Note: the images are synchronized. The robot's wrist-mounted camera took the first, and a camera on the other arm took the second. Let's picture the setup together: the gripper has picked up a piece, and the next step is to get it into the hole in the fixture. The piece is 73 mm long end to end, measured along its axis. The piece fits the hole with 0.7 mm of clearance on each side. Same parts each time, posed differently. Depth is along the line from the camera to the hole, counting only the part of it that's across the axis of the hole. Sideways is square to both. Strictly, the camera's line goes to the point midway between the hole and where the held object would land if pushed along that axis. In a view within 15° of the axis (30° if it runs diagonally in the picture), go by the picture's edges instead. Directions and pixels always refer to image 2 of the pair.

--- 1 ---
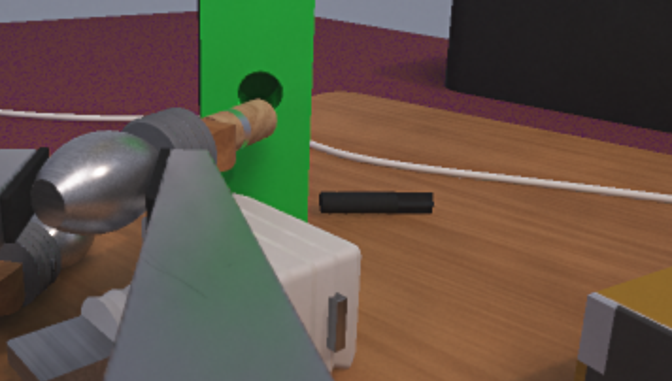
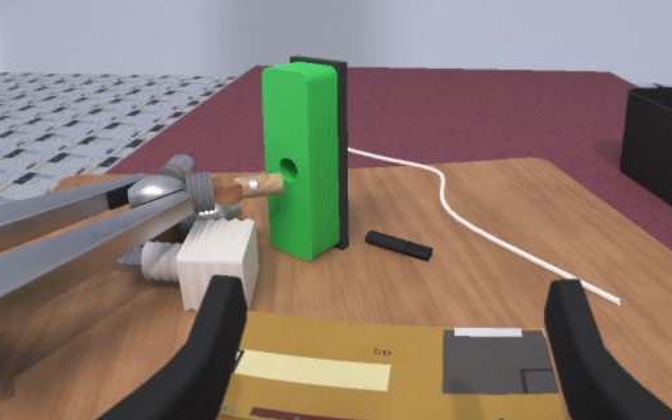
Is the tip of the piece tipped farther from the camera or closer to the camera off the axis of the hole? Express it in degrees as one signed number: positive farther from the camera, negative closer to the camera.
-30
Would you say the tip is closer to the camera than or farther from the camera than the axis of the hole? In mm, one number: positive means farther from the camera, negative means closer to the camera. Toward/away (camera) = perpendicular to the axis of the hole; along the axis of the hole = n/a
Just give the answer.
+2.4
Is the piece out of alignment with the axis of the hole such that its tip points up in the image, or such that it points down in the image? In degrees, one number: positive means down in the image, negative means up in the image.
+15
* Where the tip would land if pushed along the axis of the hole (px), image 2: (288, 180)

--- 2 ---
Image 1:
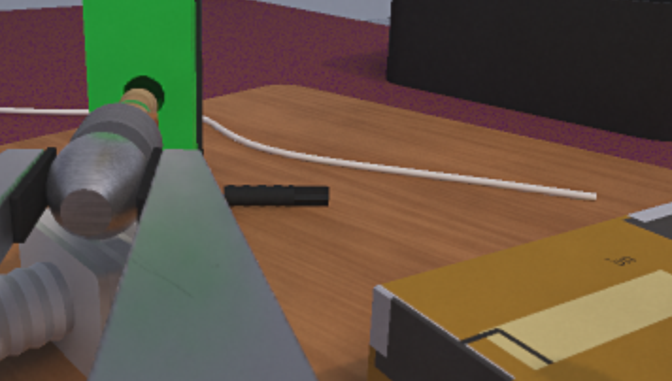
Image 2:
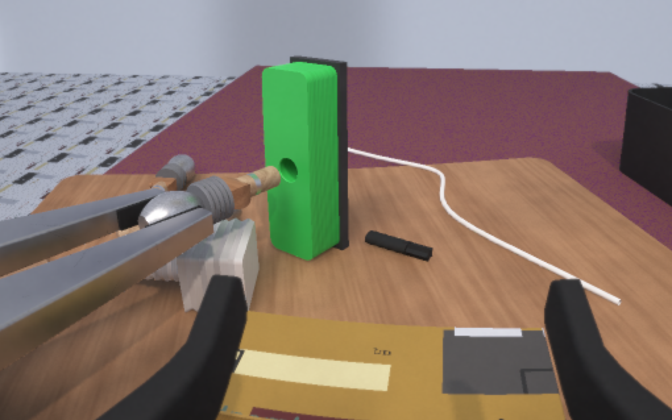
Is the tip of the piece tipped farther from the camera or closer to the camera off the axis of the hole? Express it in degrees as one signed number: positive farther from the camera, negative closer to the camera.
0
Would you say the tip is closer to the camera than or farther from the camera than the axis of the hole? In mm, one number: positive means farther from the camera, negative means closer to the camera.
0.0
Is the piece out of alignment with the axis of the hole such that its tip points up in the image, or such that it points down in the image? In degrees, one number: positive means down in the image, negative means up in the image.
0
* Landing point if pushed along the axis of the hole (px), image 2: (288, 170)

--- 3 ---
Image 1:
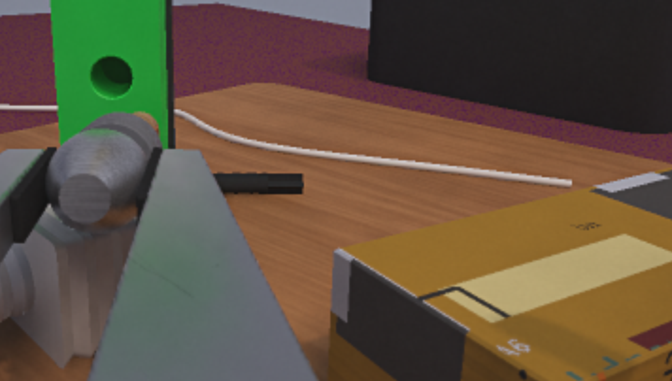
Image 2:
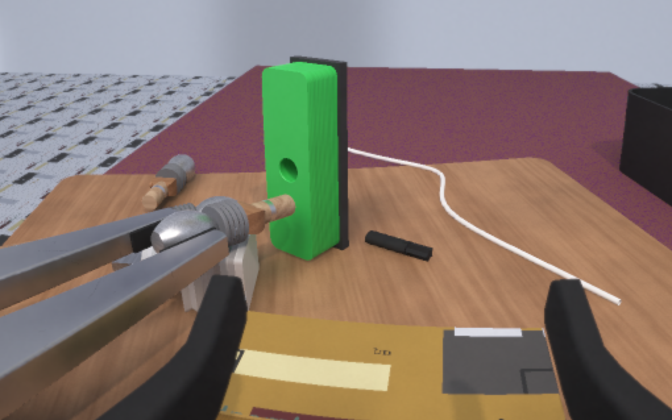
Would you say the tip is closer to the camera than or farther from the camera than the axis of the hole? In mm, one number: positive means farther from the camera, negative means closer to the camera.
-1.4
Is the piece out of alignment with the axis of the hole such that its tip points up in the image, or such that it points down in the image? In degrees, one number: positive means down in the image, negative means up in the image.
+6
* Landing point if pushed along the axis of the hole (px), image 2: (302, 197)

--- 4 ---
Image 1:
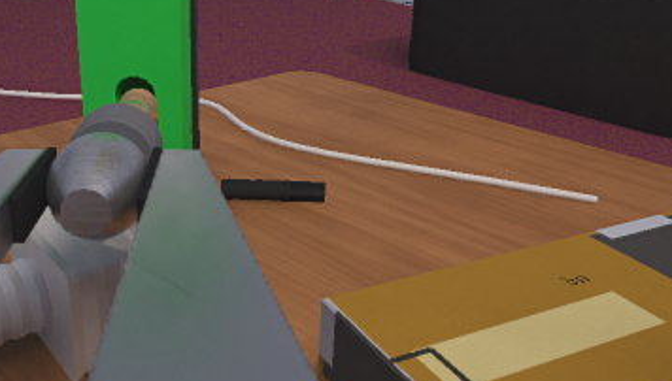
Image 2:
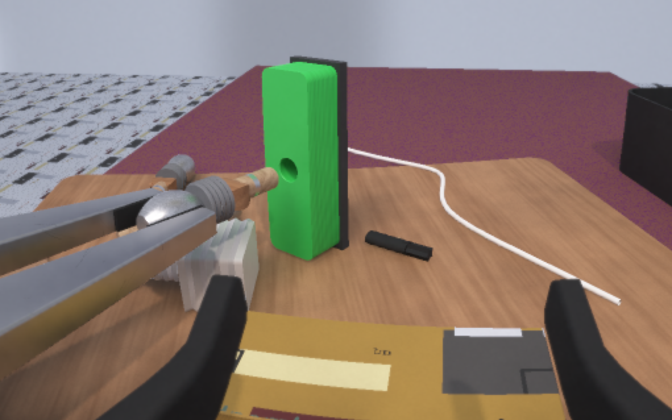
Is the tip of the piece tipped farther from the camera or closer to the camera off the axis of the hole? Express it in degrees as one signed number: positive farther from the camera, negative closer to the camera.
+4
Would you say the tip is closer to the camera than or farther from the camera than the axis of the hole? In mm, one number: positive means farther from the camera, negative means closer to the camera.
-4.9
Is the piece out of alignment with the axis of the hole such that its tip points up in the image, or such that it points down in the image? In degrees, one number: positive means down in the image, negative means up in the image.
0
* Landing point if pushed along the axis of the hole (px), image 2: (294, 167)

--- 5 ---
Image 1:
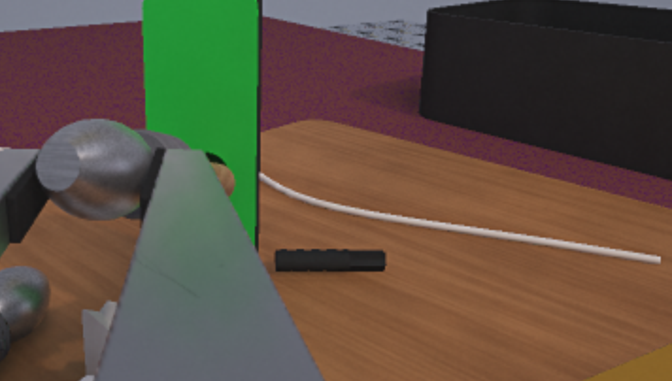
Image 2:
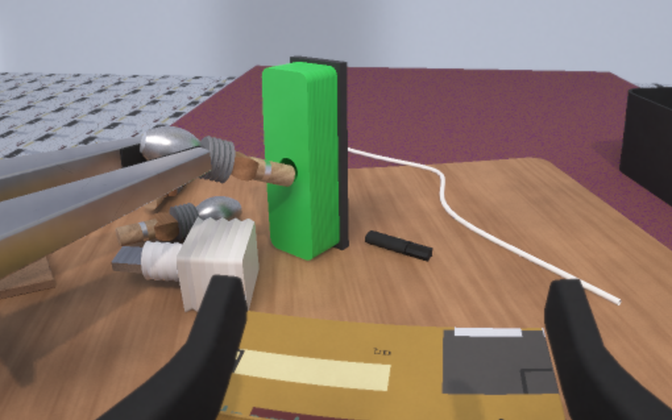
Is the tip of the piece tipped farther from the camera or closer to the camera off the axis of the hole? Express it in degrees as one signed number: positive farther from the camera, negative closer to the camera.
-9
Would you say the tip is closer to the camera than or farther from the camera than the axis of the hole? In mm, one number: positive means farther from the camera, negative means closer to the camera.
-2.1
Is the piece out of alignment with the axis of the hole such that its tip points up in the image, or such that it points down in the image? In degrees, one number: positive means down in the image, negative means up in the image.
+30
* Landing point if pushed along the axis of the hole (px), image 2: (293, 174)
